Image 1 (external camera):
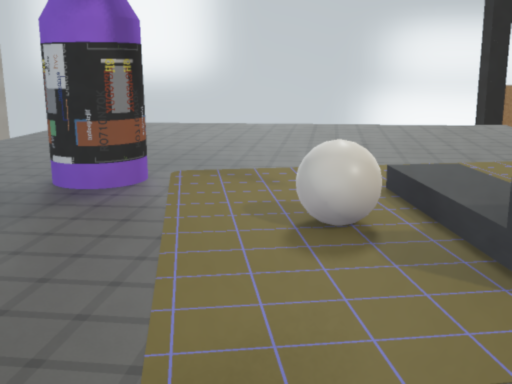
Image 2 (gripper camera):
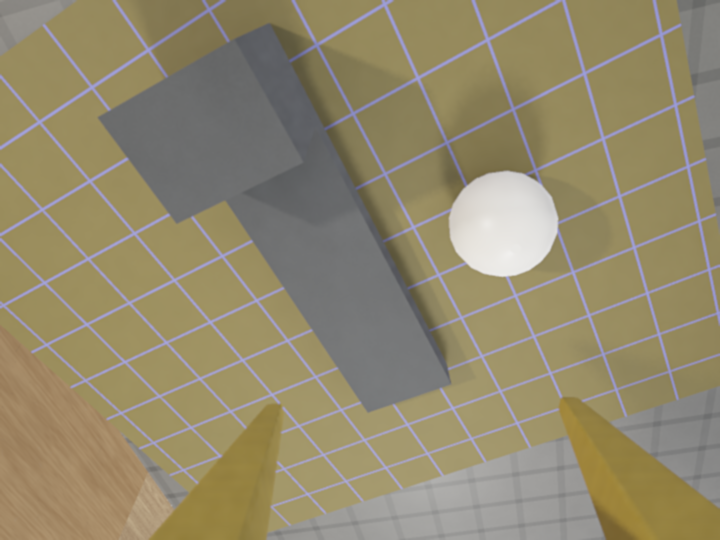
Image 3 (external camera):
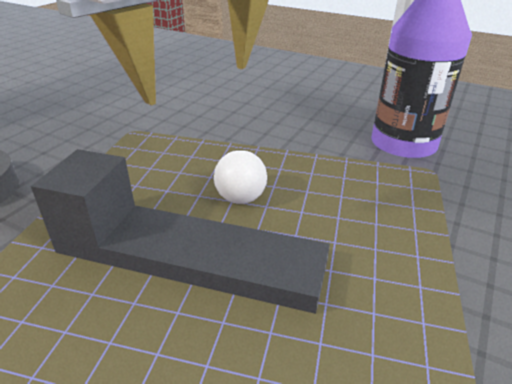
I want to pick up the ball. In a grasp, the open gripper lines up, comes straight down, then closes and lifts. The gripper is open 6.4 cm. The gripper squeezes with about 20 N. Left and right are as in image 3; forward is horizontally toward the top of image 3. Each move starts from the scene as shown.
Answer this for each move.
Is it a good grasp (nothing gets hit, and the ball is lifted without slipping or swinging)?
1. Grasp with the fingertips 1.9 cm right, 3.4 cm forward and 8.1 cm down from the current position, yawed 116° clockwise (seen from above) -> Yes
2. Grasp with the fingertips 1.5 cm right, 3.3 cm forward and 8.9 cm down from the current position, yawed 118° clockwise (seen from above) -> Yes
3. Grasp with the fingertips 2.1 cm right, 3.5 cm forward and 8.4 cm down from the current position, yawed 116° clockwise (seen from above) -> Yes
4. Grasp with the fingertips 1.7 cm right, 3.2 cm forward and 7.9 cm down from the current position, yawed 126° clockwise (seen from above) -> Yes
